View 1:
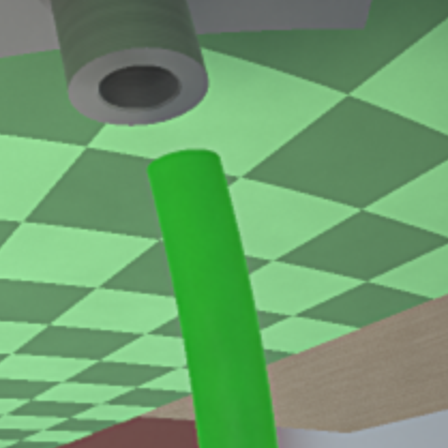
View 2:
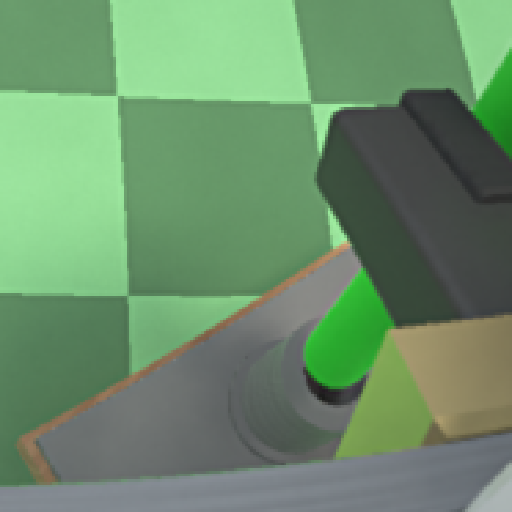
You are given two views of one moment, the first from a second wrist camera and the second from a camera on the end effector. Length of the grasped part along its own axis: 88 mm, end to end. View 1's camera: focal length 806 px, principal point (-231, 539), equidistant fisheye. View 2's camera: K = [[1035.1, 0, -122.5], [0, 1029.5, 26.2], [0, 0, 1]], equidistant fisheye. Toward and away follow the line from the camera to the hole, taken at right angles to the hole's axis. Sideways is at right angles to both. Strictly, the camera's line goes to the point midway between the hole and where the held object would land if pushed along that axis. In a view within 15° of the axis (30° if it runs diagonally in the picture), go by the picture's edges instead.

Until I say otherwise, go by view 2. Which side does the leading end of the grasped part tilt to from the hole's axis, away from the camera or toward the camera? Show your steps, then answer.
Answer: If it were straight, the grasped part would be seen about 28° from end-on
It's seen about 24° from end-on
Its back end leans 28 - 24 = 4° toward the camera, so its leading end points away from the camera
Answer: away

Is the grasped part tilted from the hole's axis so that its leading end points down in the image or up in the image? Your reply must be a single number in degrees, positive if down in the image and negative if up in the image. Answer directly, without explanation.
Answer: 6

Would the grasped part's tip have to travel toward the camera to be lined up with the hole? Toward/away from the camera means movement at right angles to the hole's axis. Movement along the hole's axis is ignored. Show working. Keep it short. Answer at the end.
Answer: View 2: leading end at (336, 355), hole at (337, 372)
View 1: leading end at (183, 164), hole at (139, 89)
Let g be the gap along the axis, d the offset away from view 2's camera, and s the offset downward in view 2
s ≈ -2.6 mm
In view 2 it looks 1.4 mm out along the axis: 0.46 g + 0.89 d + 0.01 s = 1.4
In view 1 it looks 11.5 mm out along the axis: 0.84 g - 0.04 d - 0.54 s = 11.5
Solving: g = 11.8 mm, d = -4.5 mm
Answer: no

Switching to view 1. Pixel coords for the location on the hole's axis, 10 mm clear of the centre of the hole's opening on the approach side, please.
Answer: (150, 147)

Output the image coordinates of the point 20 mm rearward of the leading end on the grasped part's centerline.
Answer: (214, 297)

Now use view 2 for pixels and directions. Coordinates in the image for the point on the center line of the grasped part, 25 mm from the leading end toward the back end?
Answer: (384, 300)

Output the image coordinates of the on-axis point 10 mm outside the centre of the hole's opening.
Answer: (360, 357)

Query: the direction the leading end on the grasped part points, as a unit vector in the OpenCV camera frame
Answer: [0.11, 0.58, 0.80]

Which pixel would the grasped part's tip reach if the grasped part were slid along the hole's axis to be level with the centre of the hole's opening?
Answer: (309, 373)

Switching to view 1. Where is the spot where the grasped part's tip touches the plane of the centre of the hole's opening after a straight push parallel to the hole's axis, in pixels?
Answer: (169, 96)
